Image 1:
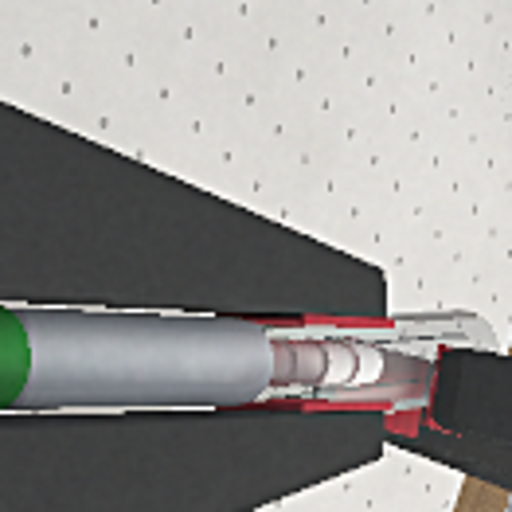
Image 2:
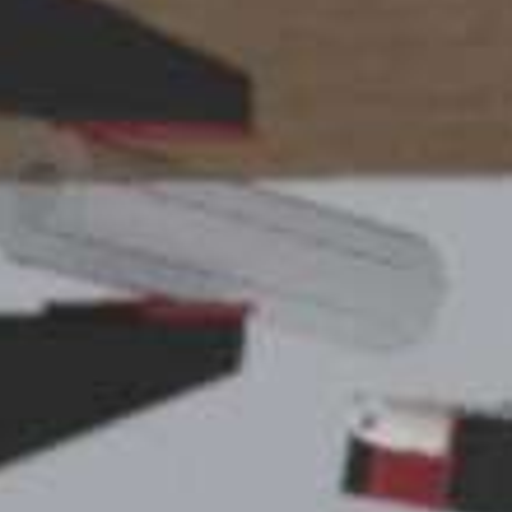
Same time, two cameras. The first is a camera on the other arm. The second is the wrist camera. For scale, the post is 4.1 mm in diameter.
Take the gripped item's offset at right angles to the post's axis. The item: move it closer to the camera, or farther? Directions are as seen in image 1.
Closer
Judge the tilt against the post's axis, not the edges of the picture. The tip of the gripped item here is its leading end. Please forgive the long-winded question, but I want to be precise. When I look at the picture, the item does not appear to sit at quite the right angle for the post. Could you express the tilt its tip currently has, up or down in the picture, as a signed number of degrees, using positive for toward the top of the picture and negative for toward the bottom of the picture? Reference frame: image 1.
-3°
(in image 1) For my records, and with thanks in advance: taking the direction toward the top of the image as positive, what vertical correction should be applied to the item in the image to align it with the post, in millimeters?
+1.1 mm
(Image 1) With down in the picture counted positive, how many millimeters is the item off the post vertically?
1.1 mm
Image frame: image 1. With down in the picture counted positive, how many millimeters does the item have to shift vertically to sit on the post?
-1.1 mm
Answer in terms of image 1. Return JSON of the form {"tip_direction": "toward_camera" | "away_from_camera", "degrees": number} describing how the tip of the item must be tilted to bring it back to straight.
{"tip_direction": "away_from_camera", "degrees": 2}
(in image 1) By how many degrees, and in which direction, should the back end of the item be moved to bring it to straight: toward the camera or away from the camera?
2°, toward the camera
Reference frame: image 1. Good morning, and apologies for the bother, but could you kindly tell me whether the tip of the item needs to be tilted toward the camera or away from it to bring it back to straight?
Away
